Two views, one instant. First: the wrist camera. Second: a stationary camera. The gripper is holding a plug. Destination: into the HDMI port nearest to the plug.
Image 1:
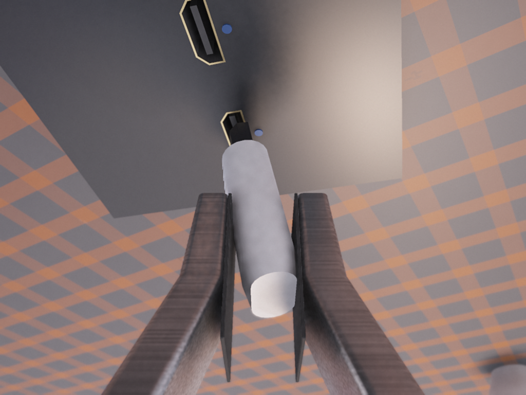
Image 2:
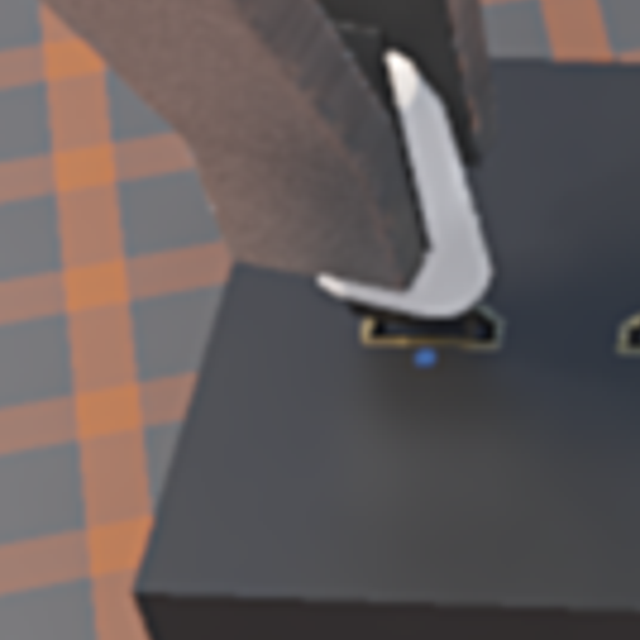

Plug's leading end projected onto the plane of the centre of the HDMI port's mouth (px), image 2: (421, 325)
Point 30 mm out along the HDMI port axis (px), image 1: (233, 235)
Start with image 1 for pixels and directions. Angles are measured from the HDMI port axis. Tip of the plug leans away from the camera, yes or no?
Yes
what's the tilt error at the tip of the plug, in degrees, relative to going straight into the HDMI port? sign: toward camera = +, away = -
-3.6°
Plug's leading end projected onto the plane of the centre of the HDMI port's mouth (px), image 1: (239, 139)
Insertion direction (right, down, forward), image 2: [-0.01, 0.64, 0.77]
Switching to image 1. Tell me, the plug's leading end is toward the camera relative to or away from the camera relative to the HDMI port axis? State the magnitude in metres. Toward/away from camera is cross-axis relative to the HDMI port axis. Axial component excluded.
Away, 0.0013 m
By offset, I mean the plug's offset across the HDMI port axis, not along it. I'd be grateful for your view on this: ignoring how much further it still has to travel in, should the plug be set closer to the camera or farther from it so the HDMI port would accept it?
closer
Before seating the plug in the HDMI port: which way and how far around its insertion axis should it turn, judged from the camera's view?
counterclockwise 12.4°
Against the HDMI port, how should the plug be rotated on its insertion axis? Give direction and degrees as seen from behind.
Anticlockwise 12.4°
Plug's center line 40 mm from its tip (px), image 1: (270, 281)
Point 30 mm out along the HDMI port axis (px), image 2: (388, 128)
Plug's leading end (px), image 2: (419, 314)
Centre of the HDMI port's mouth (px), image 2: (434, 325)
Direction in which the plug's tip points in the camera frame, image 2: [-0.01, 0.49, 0.87]
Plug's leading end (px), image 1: (239, 144)
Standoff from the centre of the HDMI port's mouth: 0.0019 m
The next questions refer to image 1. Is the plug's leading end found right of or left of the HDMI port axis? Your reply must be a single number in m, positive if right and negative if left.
0.0005
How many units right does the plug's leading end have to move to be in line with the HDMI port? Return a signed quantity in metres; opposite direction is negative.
-0.0005
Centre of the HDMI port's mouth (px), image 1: (237, 135)
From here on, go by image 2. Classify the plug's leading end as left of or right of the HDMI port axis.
Left
